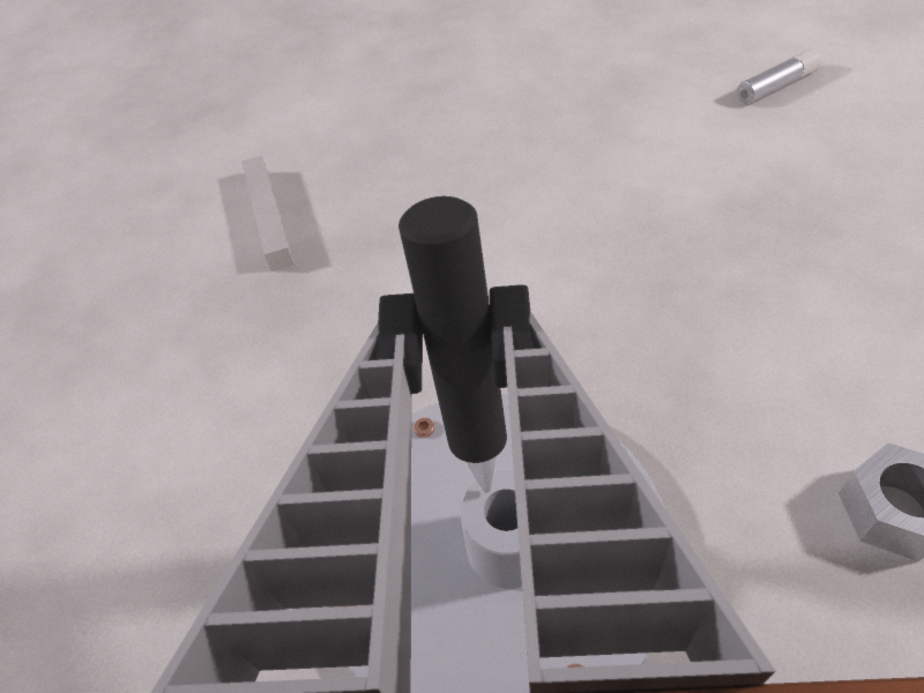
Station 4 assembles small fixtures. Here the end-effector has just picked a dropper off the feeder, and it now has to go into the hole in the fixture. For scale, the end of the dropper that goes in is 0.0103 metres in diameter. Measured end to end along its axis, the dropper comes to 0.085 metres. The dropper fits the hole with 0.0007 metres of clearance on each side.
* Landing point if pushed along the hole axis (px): (487, 492)
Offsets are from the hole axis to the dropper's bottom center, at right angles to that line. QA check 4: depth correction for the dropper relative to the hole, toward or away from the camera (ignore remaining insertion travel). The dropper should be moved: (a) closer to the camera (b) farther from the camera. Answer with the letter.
a
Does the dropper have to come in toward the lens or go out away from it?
in
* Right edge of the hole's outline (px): (529, 507)
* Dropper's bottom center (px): (486, 489)
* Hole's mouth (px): (506, 509)
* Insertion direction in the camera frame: [0.08, 0.63, 0.77]
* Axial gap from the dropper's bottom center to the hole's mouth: 1.9 mm
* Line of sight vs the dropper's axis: 34.5°
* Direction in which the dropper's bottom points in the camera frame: [0.13, 0.71, 0.70]
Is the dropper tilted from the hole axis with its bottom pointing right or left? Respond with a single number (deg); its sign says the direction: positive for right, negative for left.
+2.2
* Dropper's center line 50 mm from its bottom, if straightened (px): (472, 373)
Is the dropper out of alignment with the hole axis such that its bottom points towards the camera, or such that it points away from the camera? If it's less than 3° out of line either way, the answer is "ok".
Towards
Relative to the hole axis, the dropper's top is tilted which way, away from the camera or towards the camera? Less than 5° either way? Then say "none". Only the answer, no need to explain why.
Away
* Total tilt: 6.9°
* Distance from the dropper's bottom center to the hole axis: 6.9 mm
